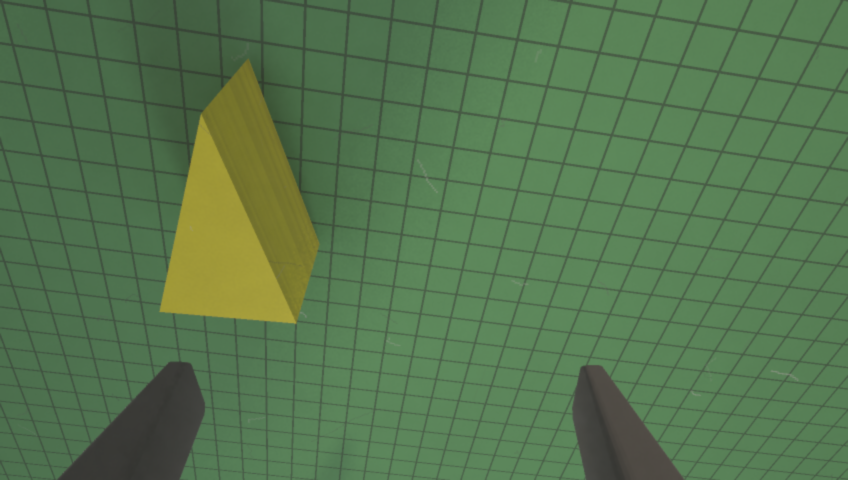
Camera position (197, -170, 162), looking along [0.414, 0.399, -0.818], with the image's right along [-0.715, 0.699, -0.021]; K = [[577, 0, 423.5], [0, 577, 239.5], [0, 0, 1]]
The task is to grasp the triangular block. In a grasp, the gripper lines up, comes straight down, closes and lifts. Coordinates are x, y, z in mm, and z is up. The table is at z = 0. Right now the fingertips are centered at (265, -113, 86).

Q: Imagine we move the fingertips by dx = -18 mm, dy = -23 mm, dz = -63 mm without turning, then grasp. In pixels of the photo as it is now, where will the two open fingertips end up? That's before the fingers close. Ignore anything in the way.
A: (244, 117) and (533, 116)

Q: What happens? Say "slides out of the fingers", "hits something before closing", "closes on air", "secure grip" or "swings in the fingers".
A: hits something before closing
